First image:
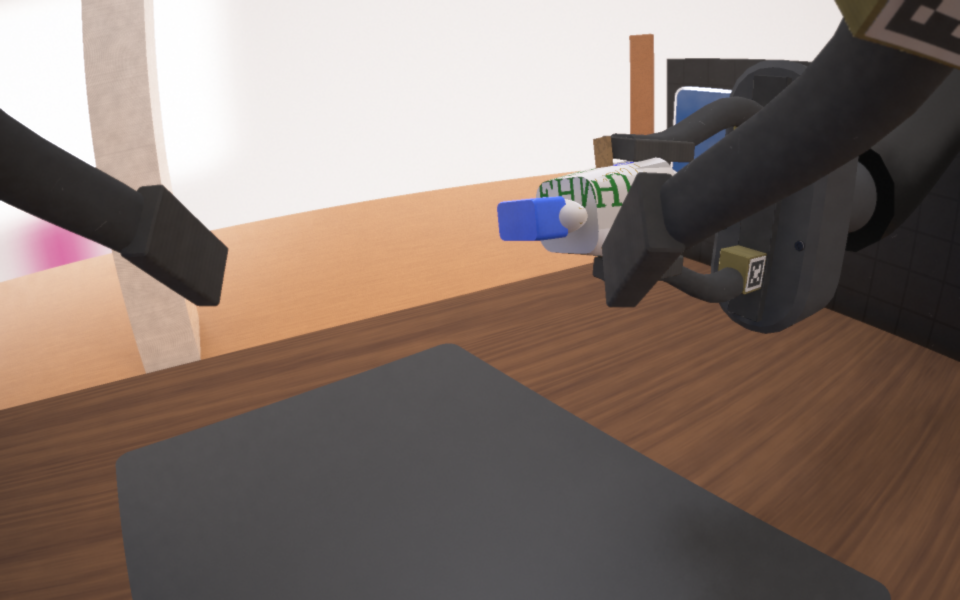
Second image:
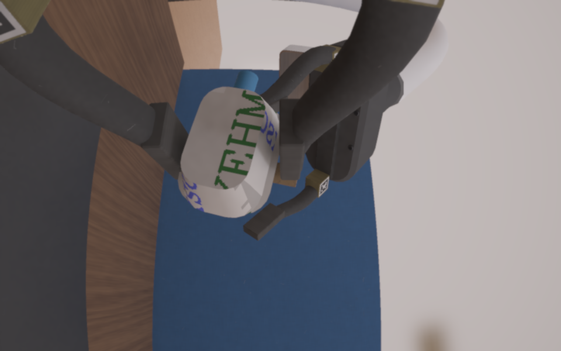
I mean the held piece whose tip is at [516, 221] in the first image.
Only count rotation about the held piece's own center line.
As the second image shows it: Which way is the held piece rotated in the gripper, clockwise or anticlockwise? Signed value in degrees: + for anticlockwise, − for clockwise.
-12
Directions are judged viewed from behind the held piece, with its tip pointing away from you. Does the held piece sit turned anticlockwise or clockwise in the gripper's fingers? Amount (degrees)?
12° clockwise
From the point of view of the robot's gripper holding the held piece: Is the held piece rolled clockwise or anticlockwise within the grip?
clockwise
